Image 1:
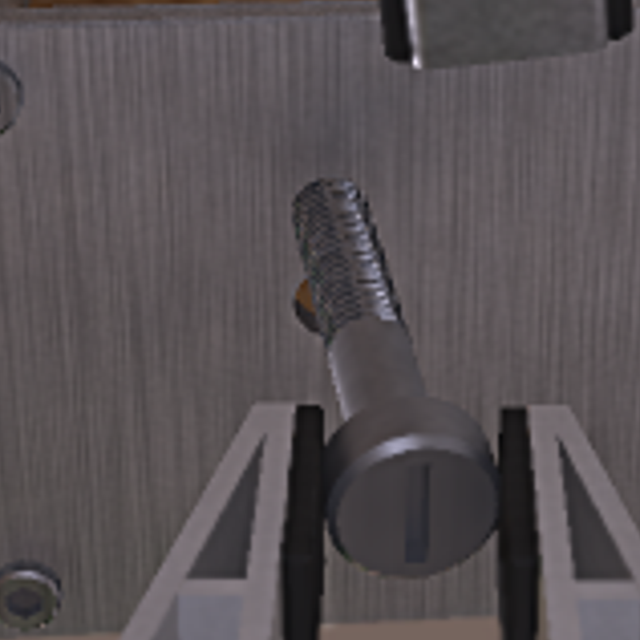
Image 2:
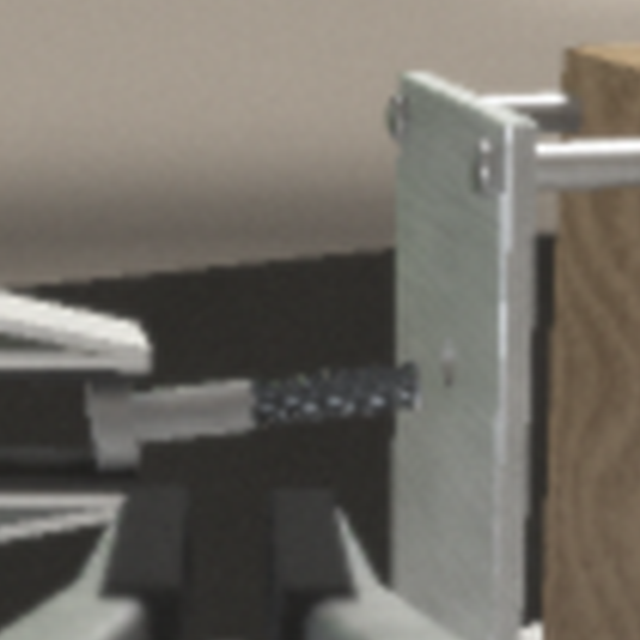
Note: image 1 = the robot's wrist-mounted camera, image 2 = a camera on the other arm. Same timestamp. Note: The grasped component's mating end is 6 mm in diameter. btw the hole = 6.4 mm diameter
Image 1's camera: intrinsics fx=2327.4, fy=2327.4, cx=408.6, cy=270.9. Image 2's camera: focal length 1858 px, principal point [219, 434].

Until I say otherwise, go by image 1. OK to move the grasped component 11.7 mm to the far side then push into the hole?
Not yet. Tilt the grasped component's tail end 5.1° left and 3.9° to the near side, pivoting on its tip. Then make that move, and slide it straight in.
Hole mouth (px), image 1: [333, 302]
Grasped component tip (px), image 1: [328, 208]
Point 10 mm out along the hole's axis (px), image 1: [340, 366]
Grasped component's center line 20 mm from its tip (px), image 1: [371, 355]
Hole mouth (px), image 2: [448, 362]
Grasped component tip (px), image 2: [419, 384]
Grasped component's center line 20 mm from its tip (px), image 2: [246, 404]
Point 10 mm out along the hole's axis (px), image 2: [366, 366]
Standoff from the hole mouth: 6.0 mm
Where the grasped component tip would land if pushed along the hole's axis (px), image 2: [470, 382]
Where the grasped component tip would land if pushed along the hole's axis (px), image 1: [324, 173]
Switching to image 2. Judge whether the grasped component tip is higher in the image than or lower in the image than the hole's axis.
Lower
